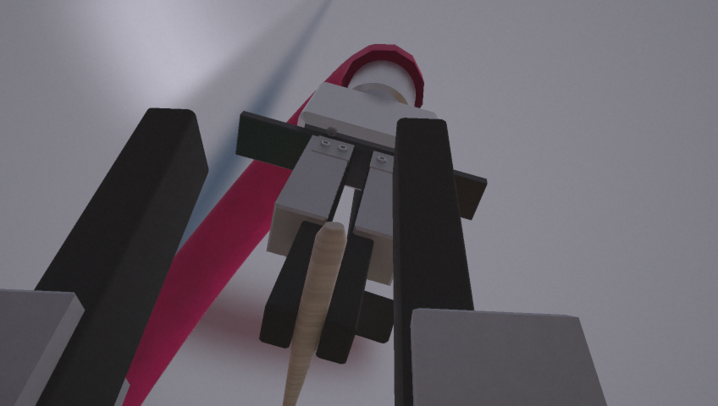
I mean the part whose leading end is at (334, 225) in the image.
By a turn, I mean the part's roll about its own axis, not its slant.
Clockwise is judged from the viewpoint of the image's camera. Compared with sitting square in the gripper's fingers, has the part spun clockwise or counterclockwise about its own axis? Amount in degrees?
22 deg counterclockwise
